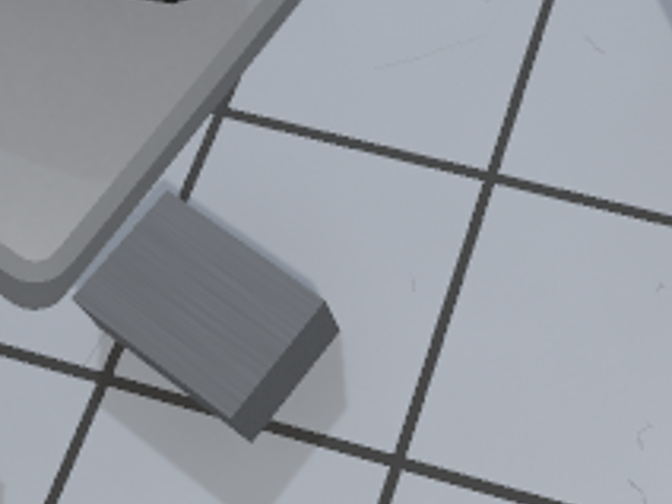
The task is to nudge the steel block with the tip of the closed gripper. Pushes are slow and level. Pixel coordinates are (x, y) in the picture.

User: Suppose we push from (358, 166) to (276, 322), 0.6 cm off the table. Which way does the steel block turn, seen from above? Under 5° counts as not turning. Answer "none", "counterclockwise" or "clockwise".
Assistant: clockwise
